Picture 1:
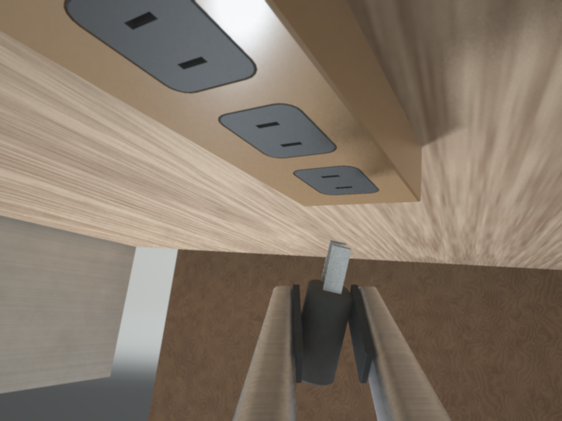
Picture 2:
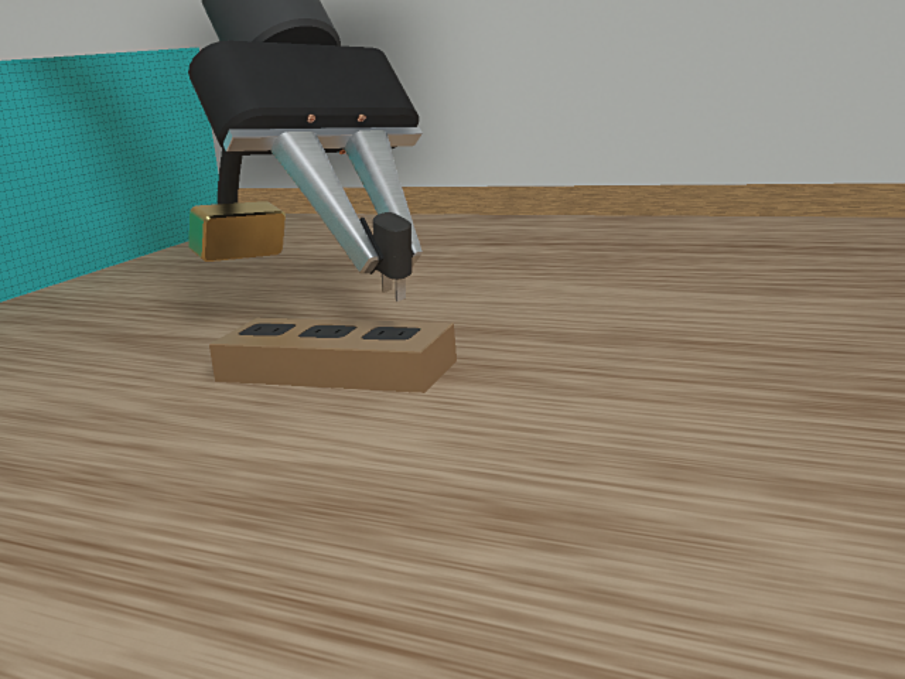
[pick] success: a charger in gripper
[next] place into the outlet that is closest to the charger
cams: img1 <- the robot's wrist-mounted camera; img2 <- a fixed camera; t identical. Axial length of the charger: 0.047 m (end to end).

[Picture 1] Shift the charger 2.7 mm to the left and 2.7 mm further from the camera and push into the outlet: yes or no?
No. That move goes the wrong way. Tilt the charger's back end 8.3° to the right and 15.1° nearer to the camera, pivoting on its tip. Roll it 30.2° anticlockwise, as seen from its back end. Shift the charger 2.7 mm to the left and 2.7 mm nearer to the camera. Then push it straight in.
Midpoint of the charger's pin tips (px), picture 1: (340, 243)
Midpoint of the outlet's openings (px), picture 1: (337, 182)
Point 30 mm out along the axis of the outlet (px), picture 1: (330, 264)
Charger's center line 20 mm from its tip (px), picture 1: (327, 297)
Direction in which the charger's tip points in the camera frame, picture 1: [0.21, -0.98, -0.05]
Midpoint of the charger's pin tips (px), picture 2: (393, 295)
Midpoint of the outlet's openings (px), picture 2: (391, 333)
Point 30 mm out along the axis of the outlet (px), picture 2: (385, 282)
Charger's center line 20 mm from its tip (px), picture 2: (393, 264)
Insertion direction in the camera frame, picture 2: [0.08, 0.95, 0.30]
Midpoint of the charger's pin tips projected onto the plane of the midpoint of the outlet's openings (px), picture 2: (397, 332)
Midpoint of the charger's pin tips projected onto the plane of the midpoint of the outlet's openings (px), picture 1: (344, 185)
